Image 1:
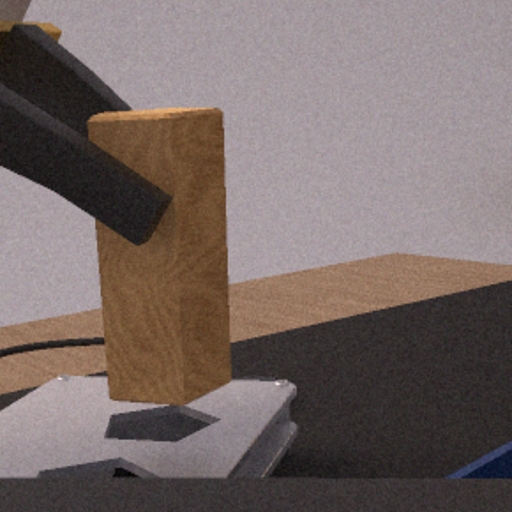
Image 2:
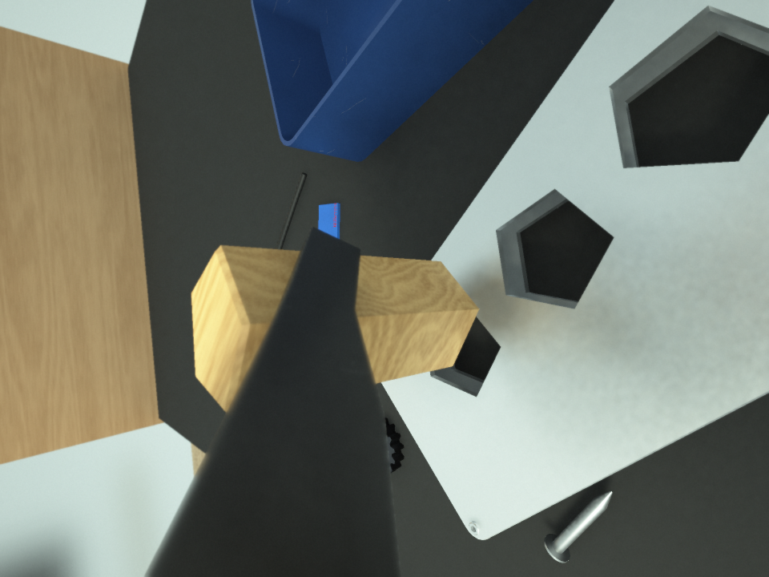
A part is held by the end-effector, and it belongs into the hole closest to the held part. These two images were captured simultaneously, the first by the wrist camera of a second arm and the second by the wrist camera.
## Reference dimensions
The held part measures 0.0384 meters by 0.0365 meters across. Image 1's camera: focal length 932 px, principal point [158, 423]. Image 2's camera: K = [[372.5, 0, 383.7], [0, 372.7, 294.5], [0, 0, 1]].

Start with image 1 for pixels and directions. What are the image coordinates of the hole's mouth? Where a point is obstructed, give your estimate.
[158, 423]

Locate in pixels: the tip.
[165, 387]

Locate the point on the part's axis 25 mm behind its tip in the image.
[161, 307]

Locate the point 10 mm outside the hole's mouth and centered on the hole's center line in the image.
[155, 394]

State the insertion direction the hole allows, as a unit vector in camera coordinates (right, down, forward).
[0.08, 0.95, 0.31]

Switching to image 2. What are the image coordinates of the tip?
[435, 314]

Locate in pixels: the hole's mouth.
[456, 348]

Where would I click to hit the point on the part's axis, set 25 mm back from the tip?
[387, 318]

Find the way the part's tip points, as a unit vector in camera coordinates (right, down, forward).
[0.75, -0.01, 0.67]

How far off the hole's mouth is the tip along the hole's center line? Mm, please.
16.7 mm

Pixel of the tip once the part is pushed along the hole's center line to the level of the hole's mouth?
[462, 310]

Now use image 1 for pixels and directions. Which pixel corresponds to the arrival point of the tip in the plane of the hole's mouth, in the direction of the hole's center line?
[169, 438]

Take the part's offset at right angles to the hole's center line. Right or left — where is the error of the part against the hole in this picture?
Right

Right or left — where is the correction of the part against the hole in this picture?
Left

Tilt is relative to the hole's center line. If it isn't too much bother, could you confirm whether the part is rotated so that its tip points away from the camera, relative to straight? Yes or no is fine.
Yes

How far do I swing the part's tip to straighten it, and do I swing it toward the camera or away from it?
3°, toward the camera

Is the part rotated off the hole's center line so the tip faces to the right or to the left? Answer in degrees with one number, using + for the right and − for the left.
-1

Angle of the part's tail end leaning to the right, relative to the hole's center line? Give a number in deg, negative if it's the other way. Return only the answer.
1

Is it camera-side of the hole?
Yes.

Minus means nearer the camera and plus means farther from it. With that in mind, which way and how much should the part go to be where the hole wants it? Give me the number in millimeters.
+16.0 mm

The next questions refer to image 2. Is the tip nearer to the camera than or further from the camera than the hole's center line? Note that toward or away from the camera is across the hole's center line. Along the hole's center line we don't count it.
Nearer

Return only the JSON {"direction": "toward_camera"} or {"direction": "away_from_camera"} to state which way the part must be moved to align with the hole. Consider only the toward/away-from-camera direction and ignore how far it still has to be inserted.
{"direction": "away_from_camera"}
